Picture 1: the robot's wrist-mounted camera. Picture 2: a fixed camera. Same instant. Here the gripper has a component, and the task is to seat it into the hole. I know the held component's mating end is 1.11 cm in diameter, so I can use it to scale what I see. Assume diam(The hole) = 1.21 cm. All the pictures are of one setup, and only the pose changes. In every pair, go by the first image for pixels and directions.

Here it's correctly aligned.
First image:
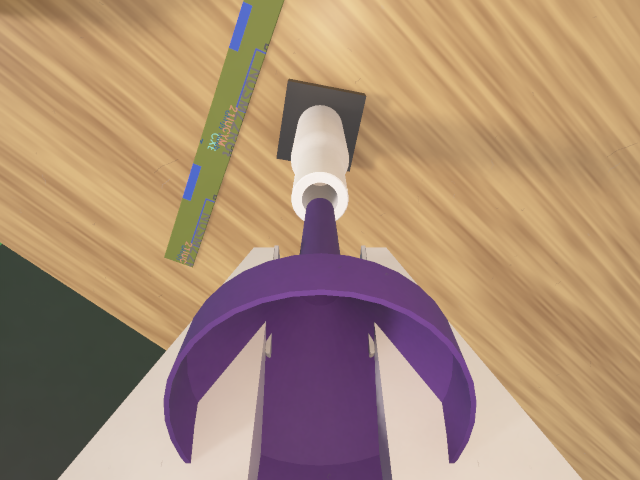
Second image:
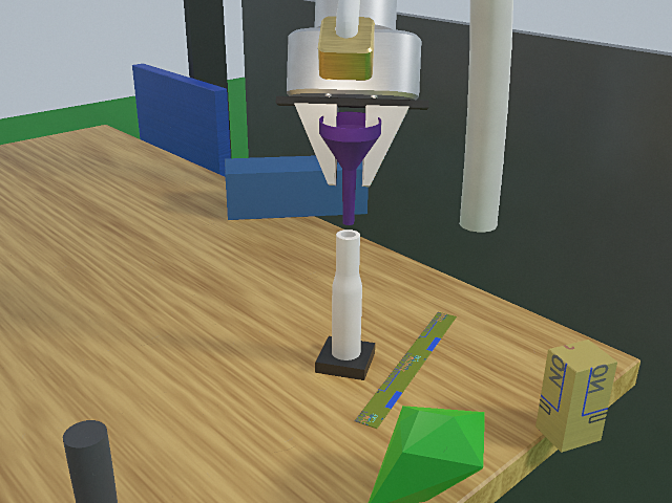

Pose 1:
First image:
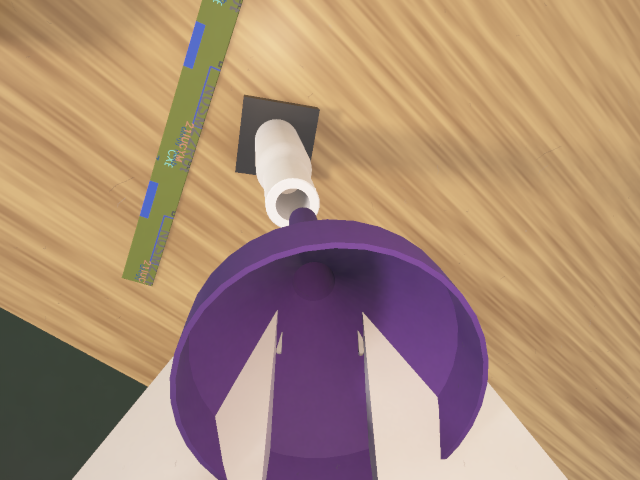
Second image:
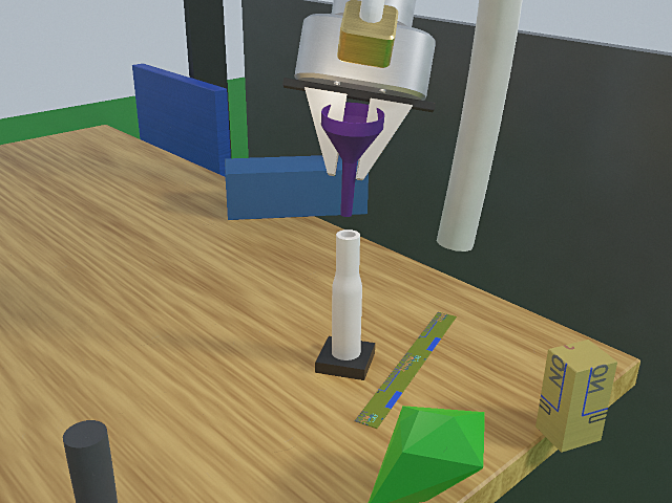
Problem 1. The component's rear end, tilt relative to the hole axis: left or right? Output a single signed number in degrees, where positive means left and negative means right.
2
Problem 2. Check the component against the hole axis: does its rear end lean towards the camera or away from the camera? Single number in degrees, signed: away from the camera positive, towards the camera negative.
-4
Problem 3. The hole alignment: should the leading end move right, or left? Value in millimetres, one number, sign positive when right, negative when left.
-1.9

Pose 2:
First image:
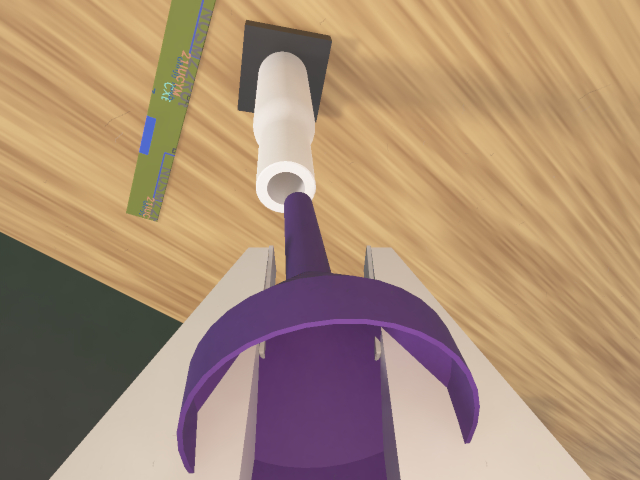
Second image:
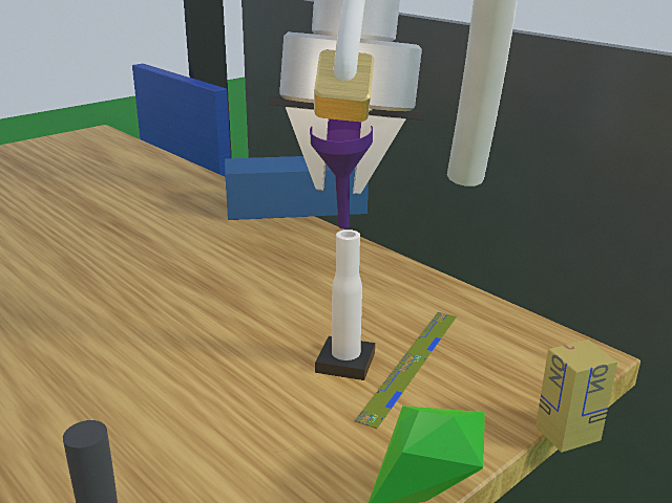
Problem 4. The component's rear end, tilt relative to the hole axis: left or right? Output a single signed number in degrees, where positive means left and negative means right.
-2
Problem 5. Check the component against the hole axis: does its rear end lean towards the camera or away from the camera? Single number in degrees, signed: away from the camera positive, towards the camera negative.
-7
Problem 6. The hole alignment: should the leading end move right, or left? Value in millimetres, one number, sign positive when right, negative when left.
-3.6
